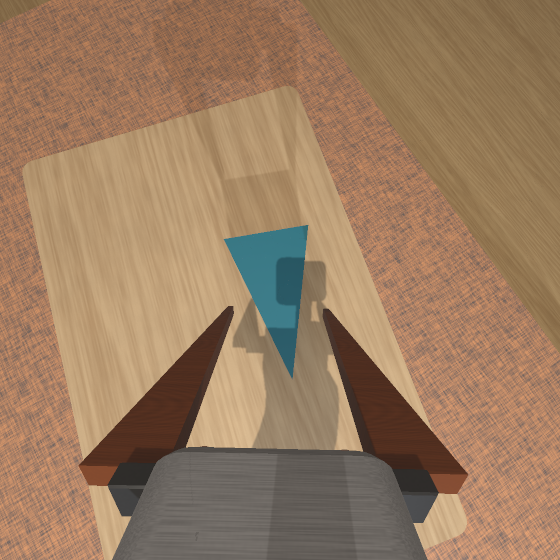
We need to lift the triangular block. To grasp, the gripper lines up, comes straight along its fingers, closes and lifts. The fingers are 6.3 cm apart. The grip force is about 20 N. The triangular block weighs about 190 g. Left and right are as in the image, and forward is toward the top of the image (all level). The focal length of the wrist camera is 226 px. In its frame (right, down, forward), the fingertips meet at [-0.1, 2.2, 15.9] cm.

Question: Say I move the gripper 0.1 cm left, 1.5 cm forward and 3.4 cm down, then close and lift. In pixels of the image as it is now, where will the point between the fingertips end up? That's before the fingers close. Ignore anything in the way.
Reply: [277, 293]

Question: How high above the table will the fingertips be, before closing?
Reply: 4.3 cm

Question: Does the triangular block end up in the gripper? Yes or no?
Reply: No

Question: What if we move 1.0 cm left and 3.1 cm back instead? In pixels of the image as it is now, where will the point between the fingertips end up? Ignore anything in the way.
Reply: [263, 356]

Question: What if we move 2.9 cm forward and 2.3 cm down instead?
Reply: [278, 274]

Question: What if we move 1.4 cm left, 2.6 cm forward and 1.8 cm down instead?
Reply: [260, 277]

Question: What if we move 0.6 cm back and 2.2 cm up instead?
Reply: [278, 321]
